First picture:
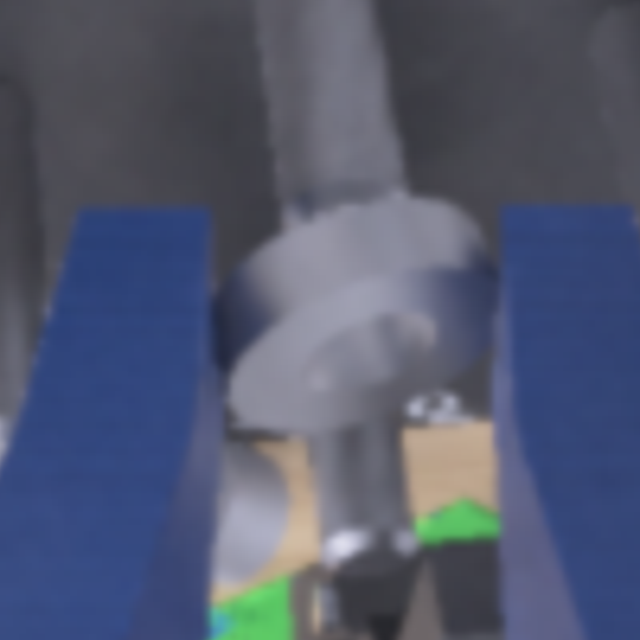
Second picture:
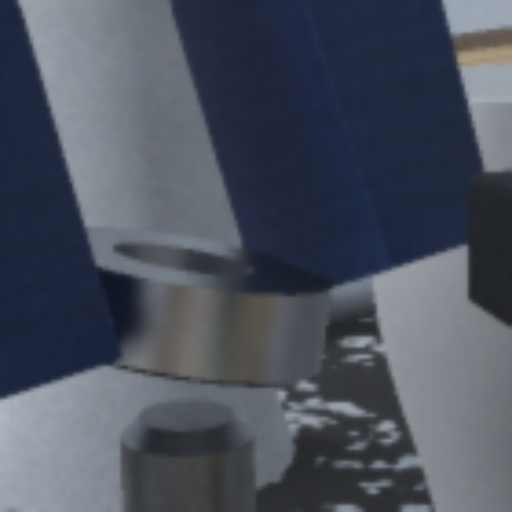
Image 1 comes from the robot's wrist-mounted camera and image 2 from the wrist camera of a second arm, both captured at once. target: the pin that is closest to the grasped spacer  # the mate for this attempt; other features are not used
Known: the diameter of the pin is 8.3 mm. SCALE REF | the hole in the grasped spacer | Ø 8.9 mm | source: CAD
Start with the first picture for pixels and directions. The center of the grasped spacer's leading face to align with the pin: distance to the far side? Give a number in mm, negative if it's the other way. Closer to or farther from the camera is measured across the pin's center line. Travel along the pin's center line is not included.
0.5
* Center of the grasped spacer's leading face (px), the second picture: [168, 347]
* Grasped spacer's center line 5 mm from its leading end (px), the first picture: [367, 347]
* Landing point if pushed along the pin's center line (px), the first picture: [334, 227]
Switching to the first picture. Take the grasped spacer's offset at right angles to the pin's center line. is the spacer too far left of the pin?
yes
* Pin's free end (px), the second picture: [186, 414]
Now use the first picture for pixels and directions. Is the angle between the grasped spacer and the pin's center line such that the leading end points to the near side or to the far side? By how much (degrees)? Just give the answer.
Near side, 1.3 degrees
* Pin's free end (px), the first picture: [348, 229]
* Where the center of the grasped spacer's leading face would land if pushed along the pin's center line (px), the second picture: [170, 415]
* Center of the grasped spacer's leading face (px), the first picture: [342, 282]
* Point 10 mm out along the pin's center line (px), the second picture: [182, 252]
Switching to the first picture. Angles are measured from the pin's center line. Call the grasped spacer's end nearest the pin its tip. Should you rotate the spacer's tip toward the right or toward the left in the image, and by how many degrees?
Toward the right, 12.2°
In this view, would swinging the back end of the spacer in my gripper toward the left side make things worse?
No
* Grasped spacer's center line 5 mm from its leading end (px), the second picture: [182, 265]
